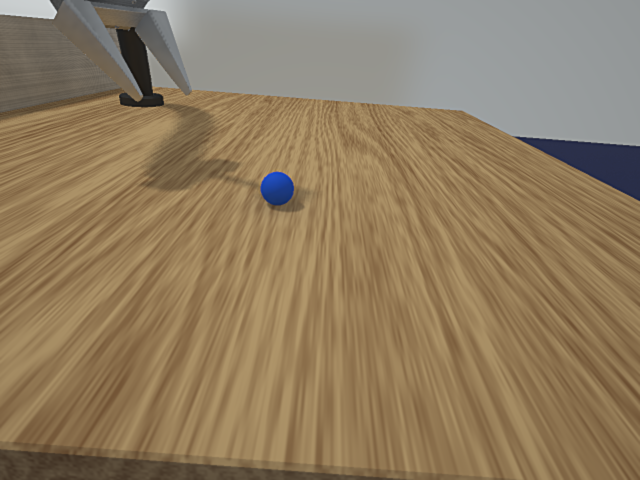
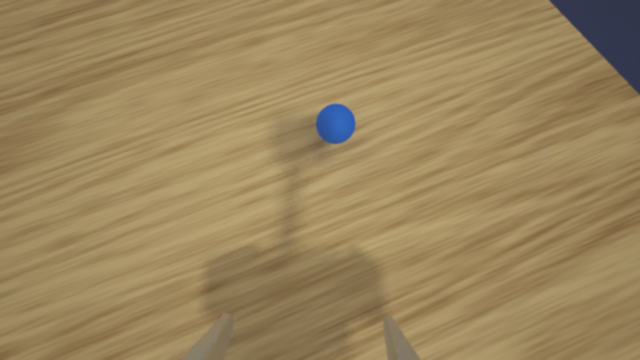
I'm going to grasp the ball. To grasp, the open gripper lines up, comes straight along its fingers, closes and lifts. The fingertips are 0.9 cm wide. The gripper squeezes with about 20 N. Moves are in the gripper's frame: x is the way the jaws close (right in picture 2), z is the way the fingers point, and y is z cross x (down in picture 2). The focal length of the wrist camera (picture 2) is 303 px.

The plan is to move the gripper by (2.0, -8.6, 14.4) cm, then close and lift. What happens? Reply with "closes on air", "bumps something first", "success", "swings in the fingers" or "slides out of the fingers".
slides out of the fingers

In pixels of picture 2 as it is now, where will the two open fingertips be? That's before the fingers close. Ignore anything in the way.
(302, 101) and (386, 101)

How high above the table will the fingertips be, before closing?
3.1 cm
